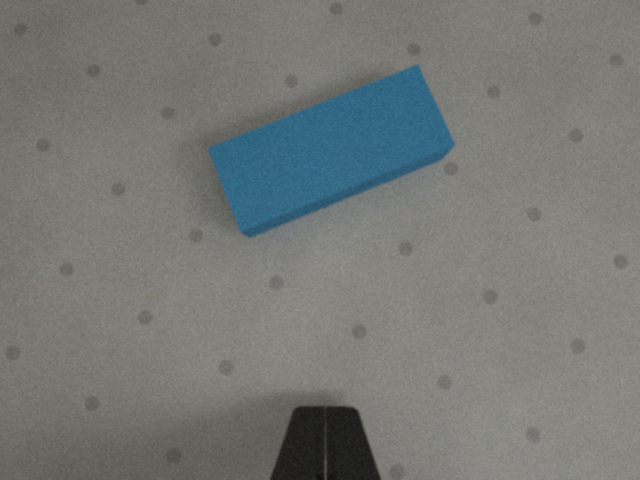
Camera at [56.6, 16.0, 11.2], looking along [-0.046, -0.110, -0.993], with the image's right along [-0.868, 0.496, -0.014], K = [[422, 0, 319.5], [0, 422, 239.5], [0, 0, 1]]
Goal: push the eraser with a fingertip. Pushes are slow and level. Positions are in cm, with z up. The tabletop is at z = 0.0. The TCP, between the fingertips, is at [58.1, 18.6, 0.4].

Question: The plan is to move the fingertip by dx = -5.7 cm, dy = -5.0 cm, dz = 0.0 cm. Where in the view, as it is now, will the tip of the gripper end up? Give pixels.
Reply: [417, 131]

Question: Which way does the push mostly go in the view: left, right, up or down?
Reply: up

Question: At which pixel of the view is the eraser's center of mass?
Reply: [330, 154]

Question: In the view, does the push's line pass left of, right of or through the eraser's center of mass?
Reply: Right of it

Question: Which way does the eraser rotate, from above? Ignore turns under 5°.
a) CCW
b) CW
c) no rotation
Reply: a

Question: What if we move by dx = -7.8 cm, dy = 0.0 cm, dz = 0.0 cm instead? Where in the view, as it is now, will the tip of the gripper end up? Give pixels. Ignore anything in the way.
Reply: [591, 255]
